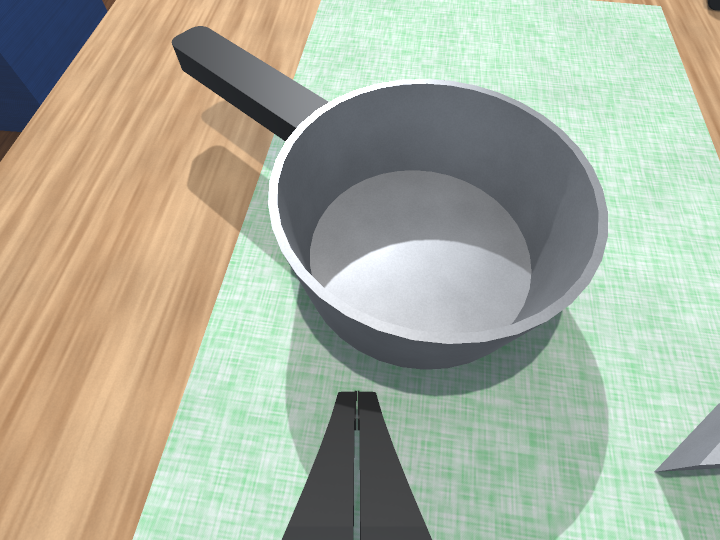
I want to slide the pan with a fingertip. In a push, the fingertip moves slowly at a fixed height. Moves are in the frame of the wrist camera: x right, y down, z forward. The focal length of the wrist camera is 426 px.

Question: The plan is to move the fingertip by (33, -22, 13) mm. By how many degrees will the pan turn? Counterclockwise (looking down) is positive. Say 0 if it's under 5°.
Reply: 12

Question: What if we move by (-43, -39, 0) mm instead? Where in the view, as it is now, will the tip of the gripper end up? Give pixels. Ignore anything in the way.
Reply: (240, 291)

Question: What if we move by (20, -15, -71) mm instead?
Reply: (451, 428)
